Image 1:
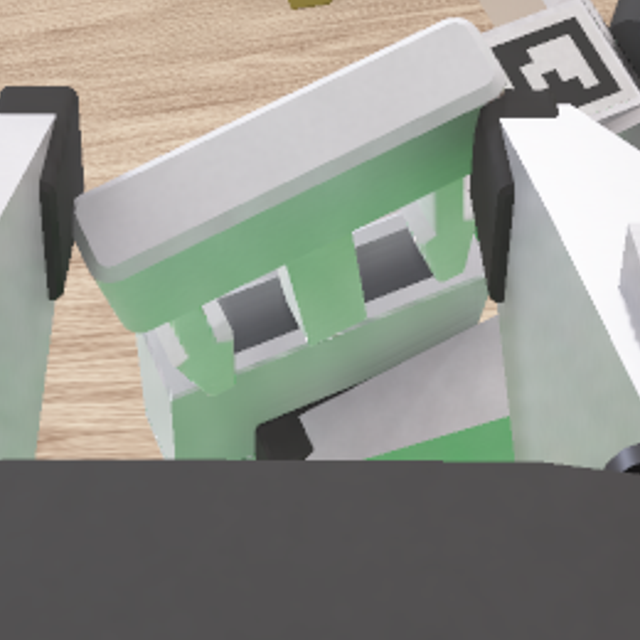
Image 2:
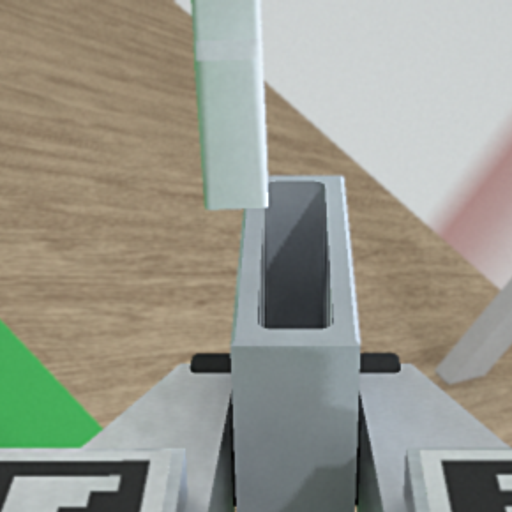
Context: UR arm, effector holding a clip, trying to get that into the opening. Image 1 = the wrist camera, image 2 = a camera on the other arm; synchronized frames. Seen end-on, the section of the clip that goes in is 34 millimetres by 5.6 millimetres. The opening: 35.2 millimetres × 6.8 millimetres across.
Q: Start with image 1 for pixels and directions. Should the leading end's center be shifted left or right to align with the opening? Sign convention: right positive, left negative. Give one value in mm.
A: -1.5
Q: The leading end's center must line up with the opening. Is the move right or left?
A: left
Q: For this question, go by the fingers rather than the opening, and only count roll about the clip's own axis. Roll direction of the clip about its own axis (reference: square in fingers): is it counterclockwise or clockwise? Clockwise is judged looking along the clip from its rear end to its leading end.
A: counterclockwise
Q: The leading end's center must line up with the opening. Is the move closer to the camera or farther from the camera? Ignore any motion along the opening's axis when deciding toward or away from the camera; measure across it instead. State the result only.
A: farther
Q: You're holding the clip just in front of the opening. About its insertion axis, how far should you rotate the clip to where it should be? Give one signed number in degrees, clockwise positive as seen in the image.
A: +2°
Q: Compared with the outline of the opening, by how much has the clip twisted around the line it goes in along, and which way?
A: Anticlockwise, 2°.
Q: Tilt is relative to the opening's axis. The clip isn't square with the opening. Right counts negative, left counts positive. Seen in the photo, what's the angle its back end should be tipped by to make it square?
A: -7°
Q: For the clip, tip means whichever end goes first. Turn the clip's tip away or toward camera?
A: toward
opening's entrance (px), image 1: (316, 291)
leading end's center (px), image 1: (327, 312)
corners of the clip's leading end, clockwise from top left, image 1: (187, 353), (442, 227), (467, 270), (209, 398)
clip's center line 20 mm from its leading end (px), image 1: (310, 243)
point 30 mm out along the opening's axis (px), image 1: (332, 157)
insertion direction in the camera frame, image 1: [-0.03, 0.49, 0.87]
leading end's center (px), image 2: (239, 173)
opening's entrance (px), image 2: (295, 245)
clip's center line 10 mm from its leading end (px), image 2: (233, 68)
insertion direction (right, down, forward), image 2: [0.00, 0.84, 0.55]
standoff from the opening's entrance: 7.0 mm
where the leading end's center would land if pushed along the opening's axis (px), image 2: (241, 239)
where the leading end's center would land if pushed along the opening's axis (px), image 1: (323, 338)
